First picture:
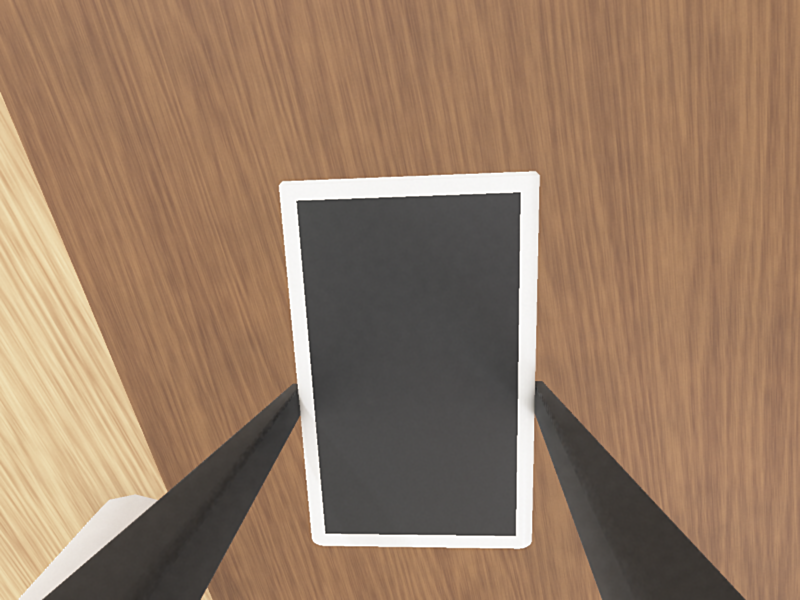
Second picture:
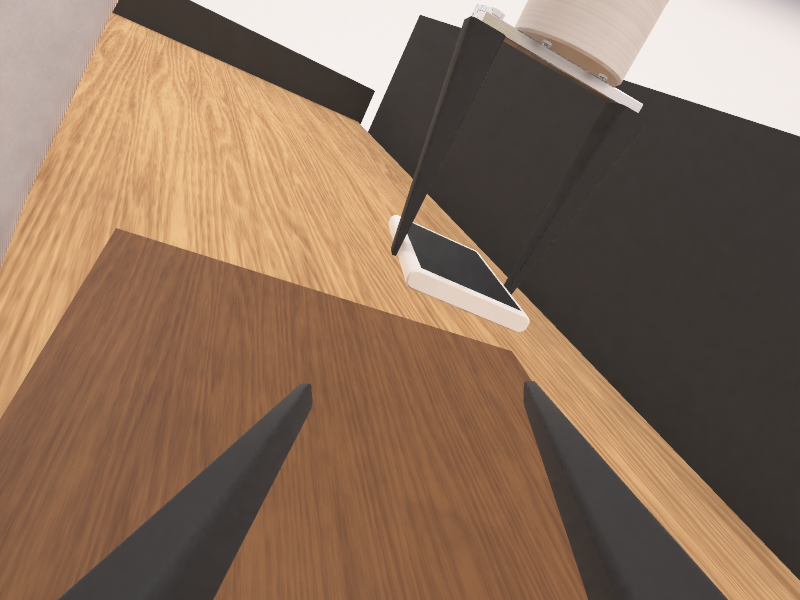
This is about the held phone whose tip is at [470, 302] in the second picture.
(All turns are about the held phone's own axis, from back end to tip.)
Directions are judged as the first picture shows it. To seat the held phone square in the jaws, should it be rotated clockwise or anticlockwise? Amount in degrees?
0°
